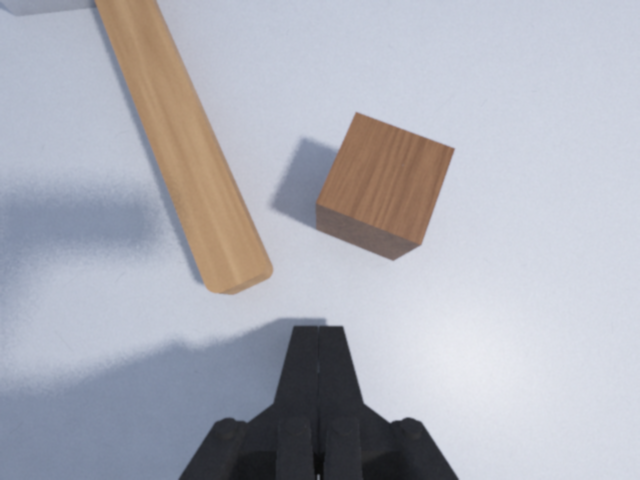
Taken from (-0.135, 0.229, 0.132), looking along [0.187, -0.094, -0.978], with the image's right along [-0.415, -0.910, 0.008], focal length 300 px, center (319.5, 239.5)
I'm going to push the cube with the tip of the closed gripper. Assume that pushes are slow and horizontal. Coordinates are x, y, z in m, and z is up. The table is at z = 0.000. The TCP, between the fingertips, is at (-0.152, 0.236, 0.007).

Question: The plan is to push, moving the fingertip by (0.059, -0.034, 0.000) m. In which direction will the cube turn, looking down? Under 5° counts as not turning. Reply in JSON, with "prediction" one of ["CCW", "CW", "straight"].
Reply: {"prediction": "CW"}
